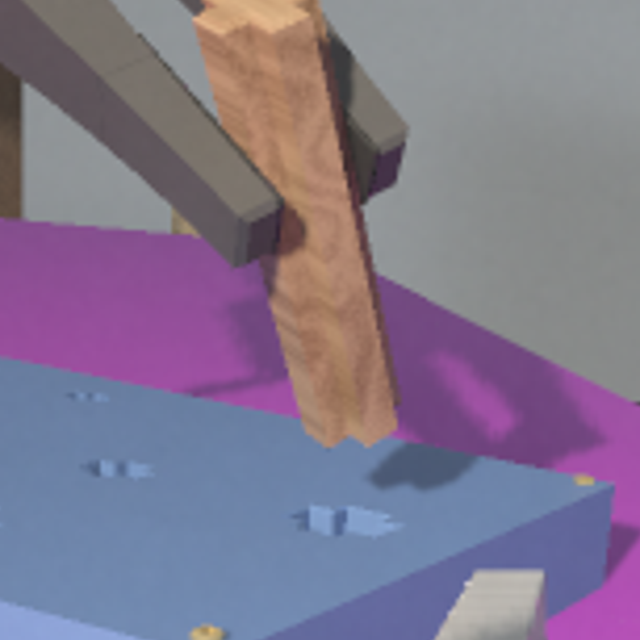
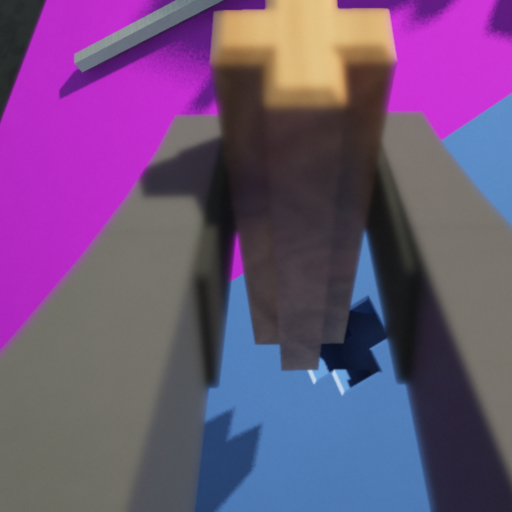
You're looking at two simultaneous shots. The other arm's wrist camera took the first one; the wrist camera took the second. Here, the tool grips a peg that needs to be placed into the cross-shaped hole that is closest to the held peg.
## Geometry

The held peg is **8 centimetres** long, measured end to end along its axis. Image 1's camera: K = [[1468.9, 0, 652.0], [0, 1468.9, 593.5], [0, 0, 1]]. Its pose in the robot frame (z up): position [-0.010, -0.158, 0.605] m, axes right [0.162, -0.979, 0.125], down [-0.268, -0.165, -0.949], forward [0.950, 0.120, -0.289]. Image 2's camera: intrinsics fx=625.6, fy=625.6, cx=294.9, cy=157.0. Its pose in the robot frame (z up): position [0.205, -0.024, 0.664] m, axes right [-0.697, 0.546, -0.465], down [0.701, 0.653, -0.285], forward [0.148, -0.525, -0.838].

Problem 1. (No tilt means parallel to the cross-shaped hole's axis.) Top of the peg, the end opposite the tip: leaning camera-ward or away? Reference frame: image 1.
Camera-ward

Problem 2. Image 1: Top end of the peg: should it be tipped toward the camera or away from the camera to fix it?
away

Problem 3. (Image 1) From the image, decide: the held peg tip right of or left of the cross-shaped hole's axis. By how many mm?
1 mm right

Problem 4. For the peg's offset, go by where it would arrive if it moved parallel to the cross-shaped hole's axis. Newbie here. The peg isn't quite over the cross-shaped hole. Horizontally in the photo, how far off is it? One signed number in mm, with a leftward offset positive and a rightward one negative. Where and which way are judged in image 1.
-1 mm

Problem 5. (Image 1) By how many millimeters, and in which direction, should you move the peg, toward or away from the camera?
1 mm away from the camera

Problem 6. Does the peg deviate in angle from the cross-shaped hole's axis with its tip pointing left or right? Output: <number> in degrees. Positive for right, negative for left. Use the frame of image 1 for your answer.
13.2

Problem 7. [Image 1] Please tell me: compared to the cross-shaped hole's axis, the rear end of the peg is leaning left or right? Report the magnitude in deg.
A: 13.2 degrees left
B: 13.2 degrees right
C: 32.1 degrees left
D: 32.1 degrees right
A

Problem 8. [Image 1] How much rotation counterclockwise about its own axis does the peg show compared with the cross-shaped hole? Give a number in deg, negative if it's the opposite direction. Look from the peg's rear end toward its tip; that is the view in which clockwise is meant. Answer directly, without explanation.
-21.8
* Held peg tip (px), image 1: (354, 421)
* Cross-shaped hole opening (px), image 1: (341, 520)
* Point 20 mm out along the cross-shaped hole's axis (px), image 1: (348, 416)
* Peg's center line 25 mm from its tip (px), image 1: (328, 311)
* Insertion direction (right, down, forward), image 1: [-0.12, 0.95, 0.29]
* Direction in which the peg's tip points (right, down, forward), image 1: [0.03, 0.68, 0.74]
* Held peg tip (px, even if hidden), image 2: (298, 328)
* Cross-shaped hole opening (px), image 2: (341, 339)
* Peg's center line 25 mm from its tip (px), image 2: (299, 275)
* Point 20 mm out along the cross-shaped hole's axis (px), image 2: (299, 335)
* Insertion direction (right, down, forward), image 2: [0.47, 0.29, 0.84]
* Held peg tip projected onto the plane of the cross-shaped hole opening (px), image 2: (338, 333)
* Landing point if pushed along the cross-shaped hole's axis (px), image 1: (348, 522)

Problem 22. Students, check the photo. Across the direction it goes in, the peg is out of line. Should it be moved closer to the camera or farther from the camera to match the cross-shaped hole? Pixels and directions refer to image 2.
Closer
